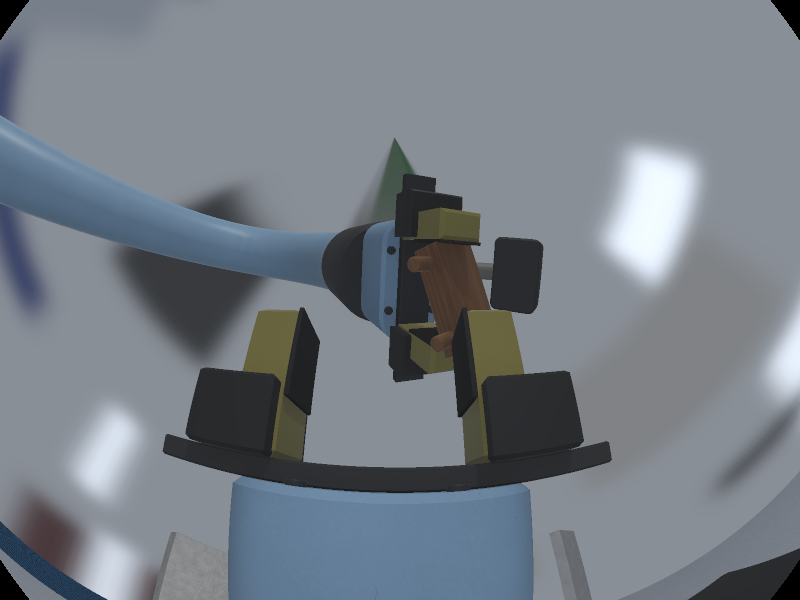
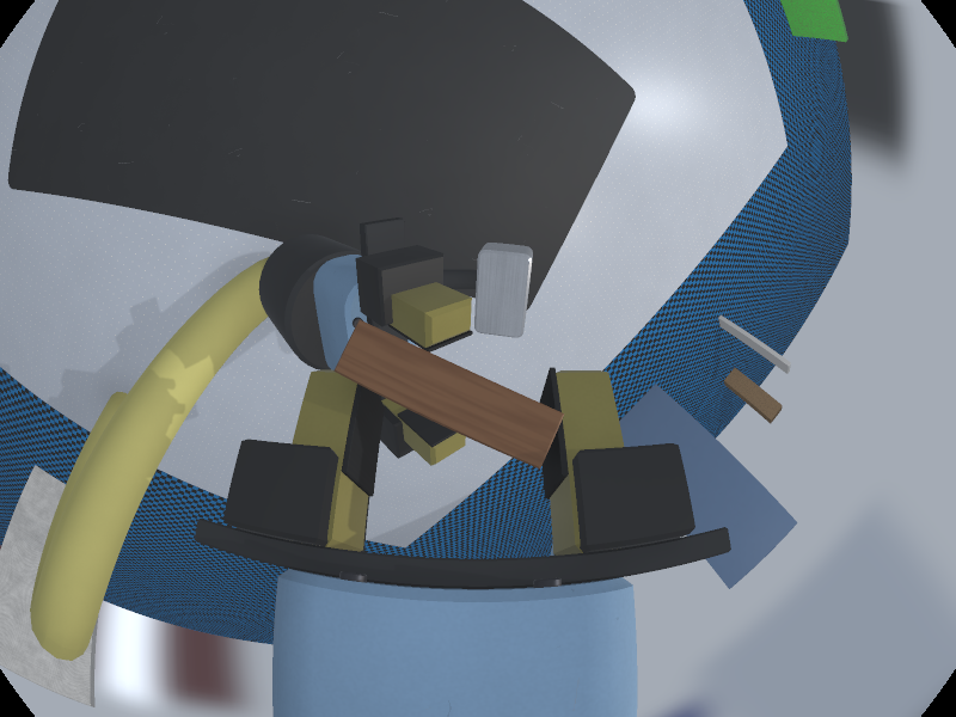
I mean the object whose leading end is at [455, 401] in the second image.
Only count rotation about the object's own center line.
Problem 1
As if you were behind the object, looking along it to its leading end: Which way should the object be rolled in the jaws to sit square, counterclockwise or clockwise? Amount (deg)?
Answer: Counterclockwise, 25 degrees

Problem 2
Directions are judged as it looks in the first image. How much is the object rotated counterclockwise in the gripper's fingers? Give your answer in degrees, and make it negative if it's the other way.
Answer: 25

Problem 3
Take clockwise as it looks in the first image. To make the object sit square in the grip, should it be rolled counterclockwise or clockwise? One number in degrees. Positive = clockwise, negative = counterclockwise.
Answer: 25

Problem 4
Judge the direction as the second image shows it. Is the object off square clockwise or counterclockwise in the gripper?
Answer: Clockwise
